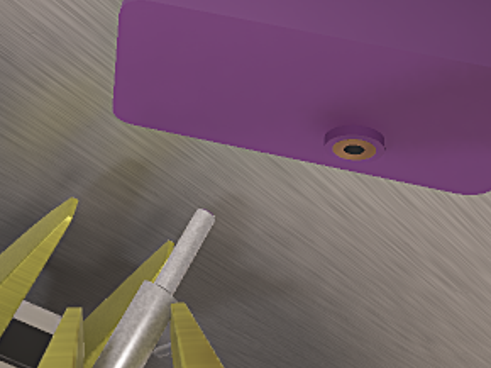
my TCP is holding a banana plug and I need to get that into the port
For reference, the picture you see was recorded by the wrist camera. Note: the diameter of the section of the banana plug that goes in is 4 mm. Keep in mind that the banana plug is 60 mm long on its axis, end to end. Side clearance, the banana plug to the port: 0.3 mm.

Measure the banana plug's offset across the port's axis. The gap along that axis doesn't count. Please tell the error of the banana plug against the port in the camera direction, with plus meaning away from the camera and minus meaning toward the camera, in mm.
-20 mm

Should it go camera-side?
No.

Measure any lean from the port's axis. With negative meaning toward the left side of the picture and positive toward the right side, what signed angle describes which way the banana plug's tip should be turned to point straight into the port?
-20°

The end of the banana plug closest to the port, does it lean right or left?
It leans right.
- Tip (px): (207, 212)
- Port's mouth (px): (354, 149)
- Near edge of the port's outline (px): (355, 144)
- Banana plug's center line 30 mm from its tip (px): (125, 353)
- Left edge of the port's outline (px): (343, 148)
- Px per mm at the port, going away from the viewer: 2.2
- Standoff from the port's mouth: 29 mm
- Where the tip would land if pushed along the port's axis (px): (223, 93)
